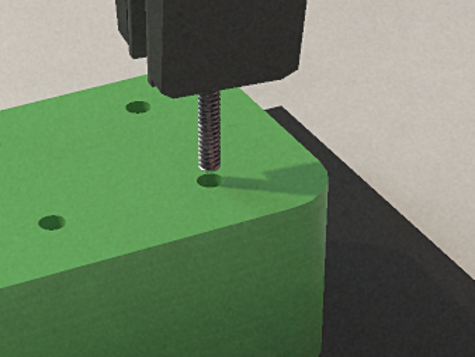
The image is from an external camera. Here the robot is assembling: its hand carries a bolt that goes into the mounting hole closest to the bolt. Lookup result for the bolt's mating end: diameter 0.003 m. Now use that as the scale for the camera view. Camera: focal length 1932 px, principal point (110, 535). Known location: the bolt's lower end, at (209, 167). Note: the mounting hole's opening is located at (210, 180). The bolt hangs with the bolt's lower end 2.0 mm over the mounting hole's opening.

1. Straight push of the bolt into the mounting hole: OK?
Yes. It's lined up and straight, so slide it straight in.
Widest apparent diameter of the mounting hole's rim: 27 px
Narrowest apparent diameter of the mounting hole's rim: 14 px
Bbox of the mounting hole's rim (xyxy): [196, 173, 224, 187]
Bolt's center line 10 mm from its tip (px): (209, 98)
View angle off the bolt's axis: 61 degrees
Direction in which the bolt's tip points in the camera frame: [0.04, 0.76, 0.64]
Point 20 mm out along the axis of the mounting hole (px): (209, 41)
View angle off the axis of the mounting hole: 60 degrees
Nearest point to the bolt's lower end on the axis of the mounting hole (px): (210, 167)
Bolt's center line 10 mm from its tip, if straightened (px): (209, 98)
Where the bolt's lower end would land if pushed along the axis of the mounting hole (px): (209, 180)
